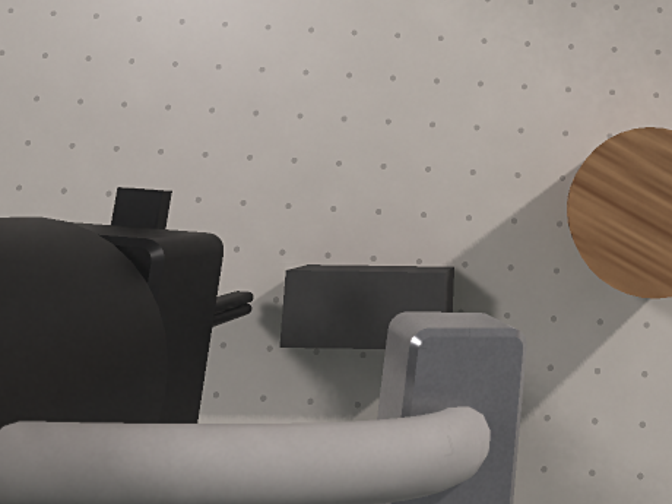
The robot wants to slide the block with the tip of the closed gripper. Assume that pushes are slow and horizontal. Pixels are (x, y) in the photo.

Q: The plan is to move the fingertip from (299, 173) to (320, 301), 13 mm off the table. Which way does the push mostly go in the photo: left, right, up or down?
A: down

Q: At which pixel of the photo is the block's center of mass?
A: (371, 305)

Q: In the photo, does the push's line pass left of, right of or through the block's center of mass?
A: Left of it

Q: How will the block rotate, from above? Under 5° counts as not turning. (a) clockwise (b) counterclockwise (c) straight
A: b
